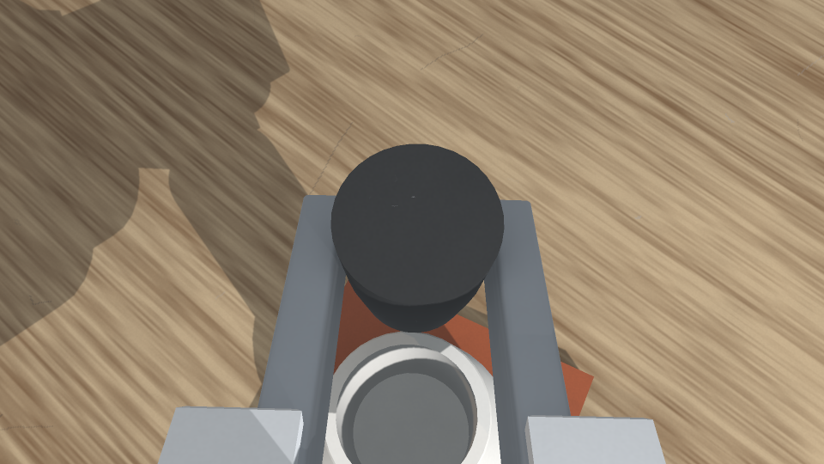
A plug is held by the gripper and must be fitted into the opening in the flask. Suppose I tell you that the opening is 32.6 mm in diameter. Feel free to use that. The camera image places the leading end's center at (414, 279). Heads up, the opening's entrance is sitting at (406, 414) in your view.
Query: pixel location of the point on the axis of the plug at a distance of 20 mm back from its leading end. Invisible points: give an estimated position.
(415, 251)
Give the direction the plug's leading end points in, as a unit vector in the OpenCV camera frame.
[-0.01, 0.36, 0.93]
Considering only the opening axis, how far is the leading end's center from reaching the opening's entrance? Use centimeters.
Can't tell exactly from nearly end-on: probably 0.00 to 0.70 cm. A look from the side would settle it.
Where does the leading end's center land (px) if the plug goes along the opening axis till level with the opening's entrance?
(414, 281)
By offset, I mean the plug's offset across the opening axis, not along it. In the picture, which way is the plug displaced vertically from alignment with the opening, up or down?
Up
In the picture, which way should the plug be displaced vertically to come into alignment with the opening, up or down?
Down
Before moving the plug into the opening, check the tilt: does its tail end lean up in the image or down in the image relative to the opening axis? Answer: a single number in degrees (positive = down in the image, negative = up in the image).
0
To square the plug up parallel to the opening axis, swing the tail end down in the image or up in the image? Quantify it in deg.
0°
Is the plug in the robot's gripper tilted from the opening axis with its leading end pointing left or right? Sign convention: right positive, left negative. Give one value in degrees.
-2
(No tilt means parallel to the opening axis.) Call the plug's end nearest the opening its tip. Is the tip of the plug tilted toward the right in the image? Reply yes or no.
no
